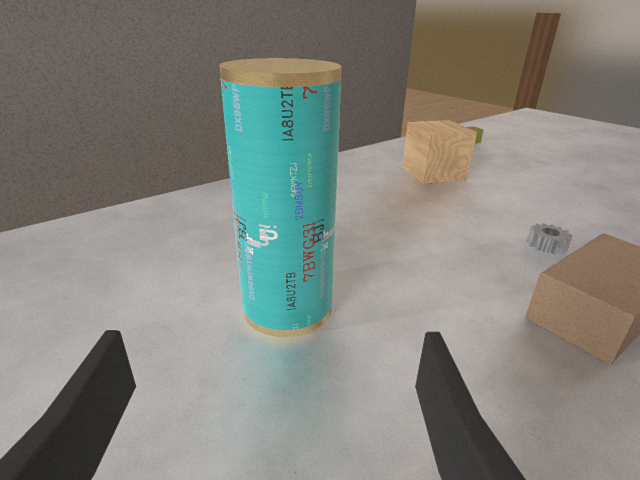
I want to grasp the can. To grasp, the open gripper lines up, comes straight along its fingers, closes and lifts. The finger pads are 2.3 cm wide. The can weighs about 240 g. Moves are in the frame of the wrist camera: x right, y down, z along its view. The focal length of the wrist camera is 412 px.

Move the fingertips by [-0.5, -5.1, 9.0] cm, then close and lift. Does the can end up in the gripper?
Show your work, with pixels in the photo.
Open fingertips: [200, 208] and [366, 209]
Their height above the table: 6.7 cm
Way in: clear.
The fingers overlap it by 2.1 cm from their tips.
Width at the pads: 5.0 cm
Once gripped, the pads press on it about 10° from head-on.
Weight: about 240 g
Center of mass: [284, 204]
The pads can hold that.
Answer: Yes.

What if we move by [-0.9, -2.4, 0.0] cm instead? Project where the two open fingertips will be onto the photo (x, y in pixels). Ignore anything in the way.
[99, 276] and [390, 278]
